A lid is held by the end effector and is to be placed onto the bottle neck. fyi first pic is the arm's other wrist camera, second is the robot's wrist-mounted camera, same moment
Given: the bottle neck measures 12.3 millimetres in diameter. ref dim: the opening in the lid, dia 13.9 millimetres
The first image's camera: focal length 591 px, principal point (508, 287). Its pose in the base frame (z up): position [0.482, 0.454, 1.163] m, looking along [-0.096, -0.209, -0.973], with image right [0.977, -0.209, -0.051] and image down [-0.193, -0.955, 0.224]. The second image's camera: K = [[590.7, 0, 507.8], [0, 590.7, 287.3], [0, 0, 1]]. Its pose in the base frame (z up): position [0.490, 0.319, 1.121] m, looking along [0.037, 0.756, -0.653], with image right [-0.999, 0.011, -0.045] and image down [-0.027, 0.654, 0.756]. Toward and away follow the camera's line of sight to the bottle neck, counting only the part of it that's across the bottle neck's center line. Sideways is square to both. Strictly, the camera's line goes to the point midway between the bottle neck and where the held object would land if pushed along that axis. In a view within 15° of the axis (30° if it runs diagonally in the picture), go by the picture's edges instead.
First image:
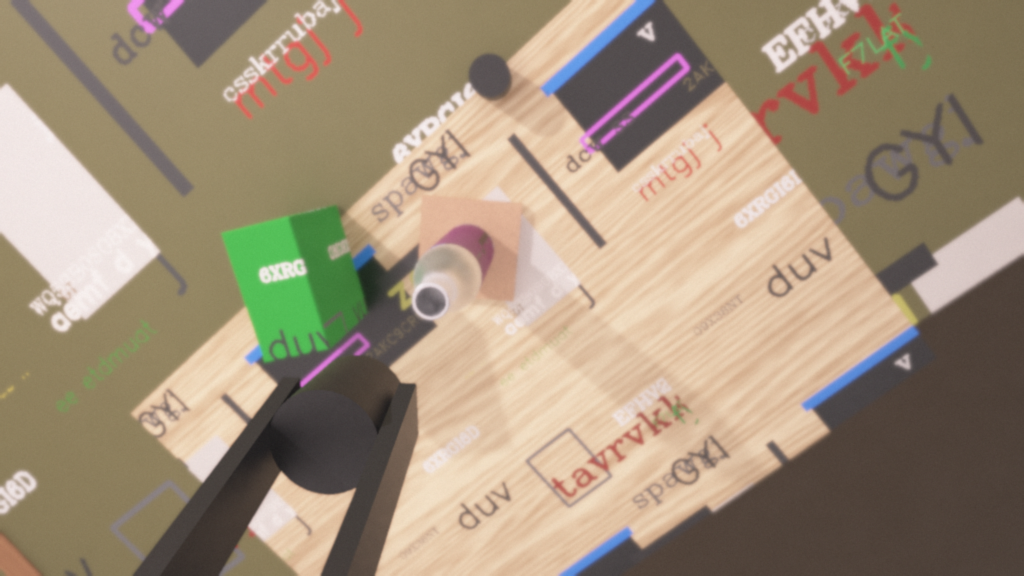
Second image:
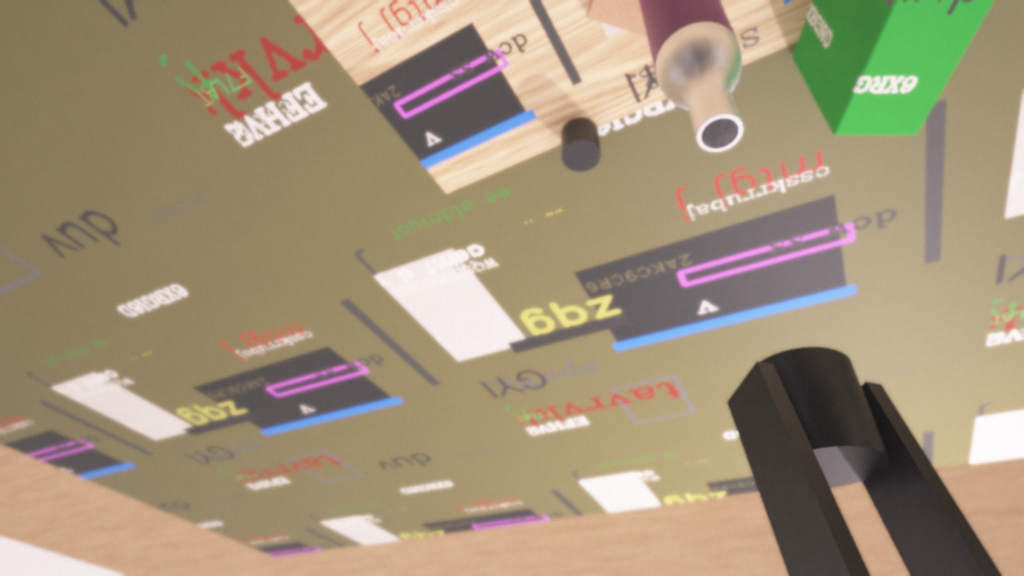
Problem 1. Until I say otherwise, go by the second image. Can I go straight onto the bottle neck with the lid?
Yes. It's lined up and straight, so slide it straight on.
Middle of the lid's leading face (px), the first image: (359, 399)
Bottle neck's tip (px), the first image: (430, 301)
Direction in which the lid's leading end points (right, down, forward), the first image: [0.07, -0.20, 0.98]
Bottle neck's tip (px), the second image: (719, 133)
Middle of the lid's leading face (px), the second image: (797, 372)
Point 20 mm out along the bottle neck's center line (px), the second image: (734, 180)
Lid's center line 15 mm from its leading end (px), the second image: (820, 447)
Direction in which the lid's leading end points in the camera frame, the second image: [0.03, -0.78, 0.63]
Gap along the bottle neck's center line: 77.4 mm
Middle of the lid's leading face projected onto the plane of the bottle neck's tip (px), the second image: (719, 133)
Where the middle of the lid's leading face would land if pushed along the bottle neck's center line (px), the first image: (430, 301)
